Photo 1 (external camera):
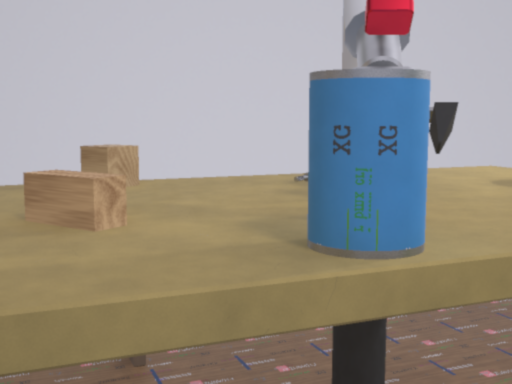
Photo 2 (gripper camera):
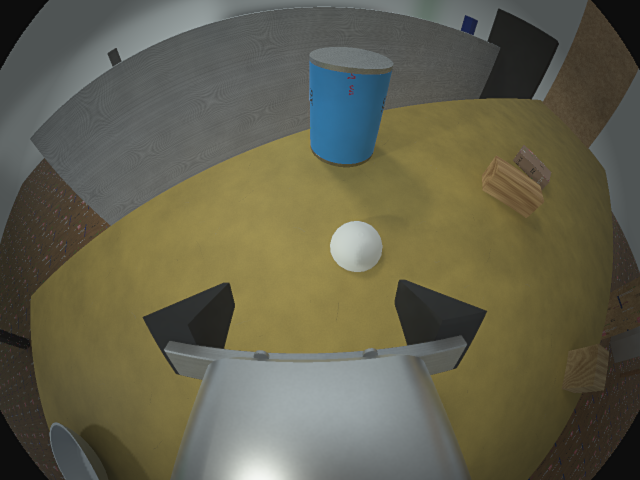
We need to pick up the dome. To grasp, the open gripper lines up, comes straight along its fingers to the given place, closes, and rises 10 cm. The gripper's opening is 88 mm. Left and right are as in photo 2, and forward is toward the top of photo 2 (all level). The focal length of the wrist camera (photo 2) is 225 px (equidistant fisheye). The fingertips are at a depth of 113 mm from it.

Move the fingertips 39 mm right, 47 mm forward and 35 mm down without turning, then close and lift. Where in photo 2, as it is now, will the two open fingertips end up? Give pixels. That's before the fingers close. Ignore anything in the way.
(308, 245) and (419, 243)

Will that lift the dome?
No.

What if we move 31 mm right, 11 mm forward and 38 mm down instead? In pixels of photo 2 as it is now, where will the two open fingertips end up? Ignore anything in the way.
(296, 294) and (416, 288)

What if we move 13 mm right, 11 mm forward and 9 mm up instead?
(252, 270) and (421, 266)

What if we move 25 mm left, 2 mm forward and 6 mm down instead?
(199, 290) and (349, 292)

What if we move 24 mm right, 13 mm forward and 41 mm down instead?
(286, 292) and (406, 287)
